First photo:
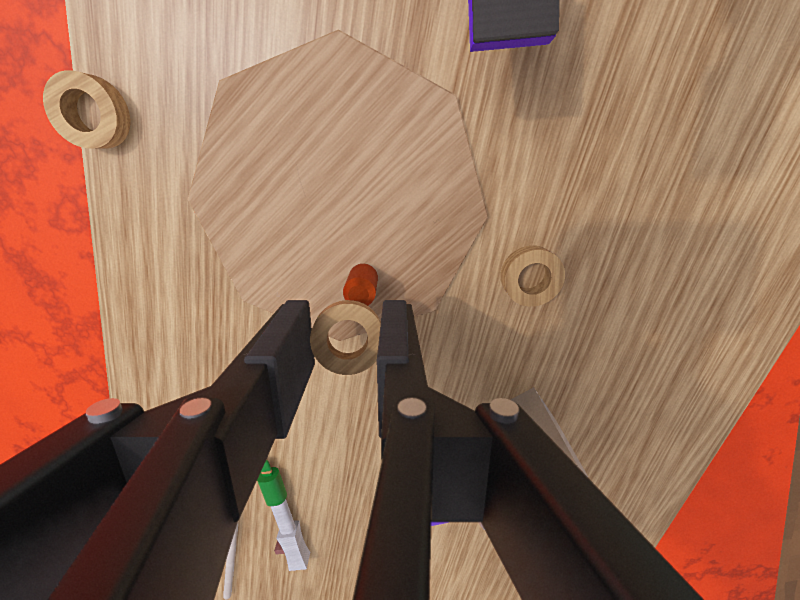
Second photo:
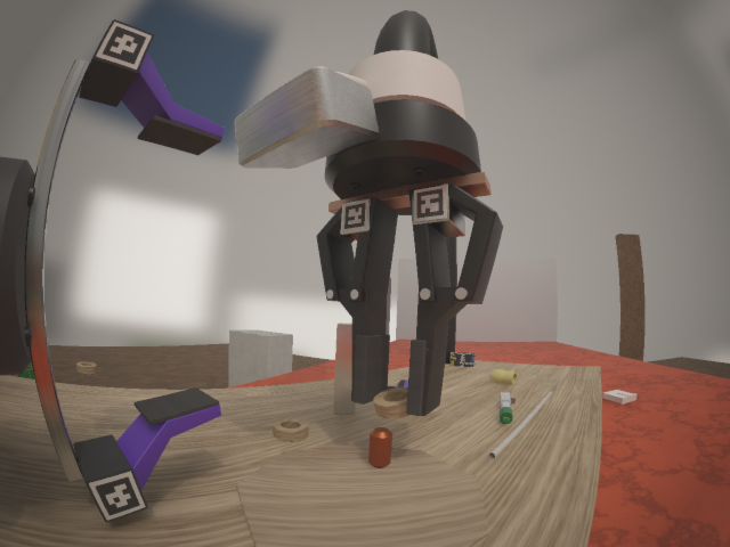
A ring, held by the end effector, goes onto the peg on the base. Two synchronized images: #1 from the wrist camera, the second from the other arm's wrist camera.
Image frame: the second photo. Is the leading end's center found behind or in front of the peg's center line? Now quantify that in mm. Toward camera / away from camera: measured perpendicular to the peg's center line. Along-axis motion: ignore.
7.1 mm behind

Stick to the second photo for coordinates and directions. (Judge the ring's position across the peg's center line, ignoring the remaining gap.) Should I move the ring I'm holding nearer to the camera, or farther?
I should move it nearer.

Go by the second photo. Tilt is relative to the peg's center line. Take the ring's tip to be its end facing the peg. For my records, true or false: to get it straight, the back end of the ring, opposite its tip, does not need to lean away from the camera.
False

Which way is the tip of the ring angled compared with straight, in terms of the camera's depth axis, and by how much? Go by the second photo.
Away from the camera, 8.2°

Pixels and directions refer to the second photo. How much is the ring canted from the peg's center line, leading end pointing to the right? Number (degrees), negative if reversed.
+11.5

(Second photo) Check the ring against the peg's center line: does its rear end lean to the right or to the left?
Left

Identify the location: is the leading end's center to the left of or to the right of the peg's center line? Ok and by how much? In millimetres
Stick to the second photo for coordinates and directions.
6.9 mm right

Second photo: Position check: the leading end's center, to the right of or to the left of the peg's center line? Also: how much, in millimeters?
6.9 mm right

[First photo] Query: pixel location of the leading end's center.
(348, 334)

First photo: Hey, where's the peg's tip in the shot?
(358, 295)

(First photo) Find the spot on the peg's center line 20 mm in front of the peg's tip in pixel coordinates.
(351, 321)

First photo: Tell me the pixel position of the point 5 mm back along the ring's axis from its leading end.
(347, 338)

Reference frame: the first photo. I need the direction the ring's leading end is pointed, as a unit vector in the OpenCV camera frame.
[-0.11, -0.16, 0.98]

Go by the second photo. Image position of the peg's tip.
(381, 429)

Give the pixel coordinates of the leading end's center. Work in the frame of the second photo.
(397, 408)

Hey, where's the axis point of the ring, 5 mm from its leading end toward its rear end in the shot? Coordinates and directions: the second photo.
(396, 399)

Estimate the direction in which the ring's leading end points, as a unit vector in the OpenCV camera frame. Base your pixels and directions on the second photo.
[0.17, 0.99, -0.02]

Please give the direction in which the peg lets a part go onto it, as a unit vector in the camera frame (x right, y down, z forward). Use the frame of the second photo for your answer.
[-0.05, 0.99, -0.14]

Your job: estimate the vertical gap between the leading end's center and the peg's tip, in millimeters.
8.9

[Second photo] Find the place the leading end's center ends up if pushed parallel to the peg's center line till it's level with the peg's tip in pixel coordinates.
(396, 425)

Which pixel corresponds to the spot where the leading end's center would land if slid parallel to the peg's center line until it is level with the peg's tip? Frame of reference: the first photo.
(351, 321)
